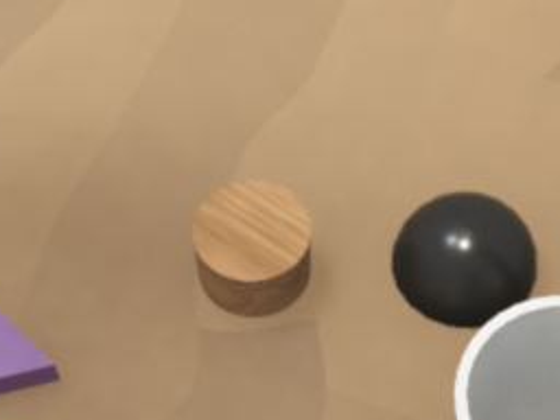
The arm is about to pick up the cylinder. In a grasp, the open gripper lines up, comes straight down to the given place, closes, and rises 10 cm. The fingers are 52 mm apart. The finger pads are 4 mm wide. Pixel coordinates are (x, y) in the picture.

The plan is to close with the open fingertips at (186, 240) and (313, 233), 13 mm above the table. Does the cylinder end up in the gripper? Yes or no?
Yes
